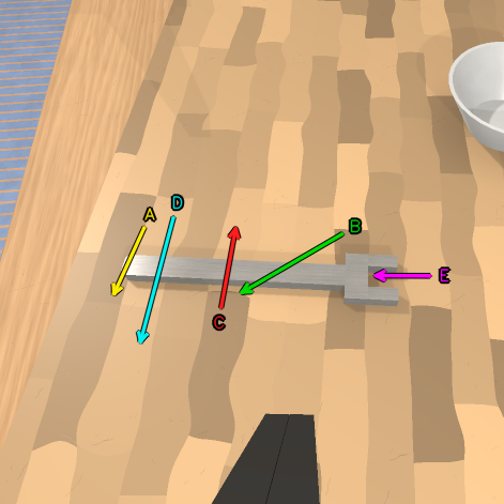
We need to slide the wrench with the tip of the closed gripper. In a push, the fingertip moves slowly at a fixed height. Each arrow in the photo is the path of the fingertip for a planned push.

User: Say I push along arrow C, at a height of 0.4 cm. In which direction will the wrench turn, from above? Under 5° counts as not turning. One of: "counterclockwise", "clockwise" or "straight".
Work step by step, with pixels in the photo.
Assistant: The push goes from [221, 307] to [235, 228].
In the photo, it goes mostly up.
The center of mass is at [273, 274].
The push's line passes left of the center of mass.
Pushing up, left of the center of mass, turns it clockwise.
Answer: clockwise
